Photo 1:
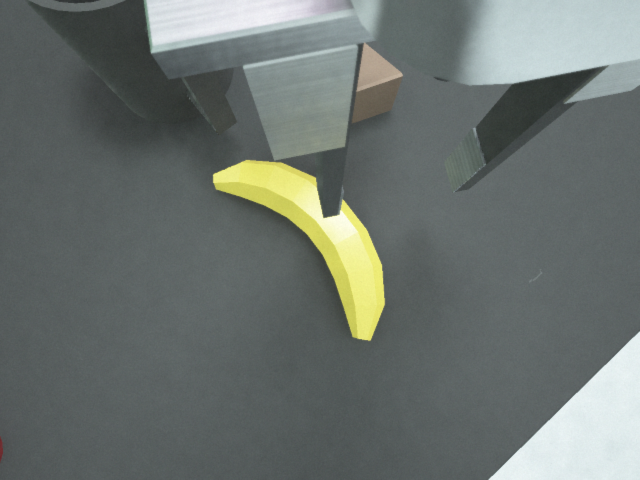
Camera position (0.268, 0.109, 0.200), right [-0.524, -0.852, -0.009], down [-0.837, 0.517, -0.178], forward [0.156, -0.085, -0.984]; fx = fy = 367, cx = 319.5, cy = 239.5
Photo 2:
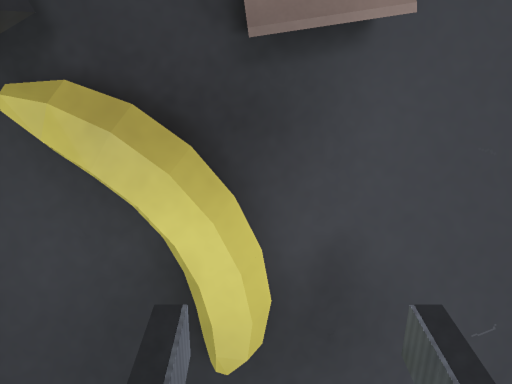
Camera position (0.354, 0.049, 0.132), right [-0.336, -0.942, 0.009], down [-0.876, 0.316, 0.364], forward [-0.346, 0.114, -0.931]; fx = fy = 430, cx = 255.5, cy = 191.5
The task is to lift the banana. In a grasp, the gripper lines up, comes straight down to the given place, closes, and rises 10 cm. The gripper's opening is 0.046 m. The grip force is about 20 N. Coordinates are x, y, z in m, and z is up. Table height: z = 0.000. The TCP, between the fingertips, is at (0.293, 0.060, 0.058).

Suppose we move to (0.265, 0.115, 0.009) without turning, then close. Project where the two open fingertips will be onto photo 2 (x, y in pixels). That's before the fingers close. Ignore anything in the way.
(98, 341) and (227, 341)

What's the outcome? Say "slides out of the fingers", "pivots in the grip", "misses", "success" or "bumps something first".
bumps something first

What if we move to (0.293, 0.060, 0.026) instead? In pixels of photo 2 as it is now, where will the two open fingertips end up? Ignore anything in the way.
(204, 255) and (367, 255)

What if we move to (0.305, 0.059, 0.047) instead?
(183, 257) and (386, 257)
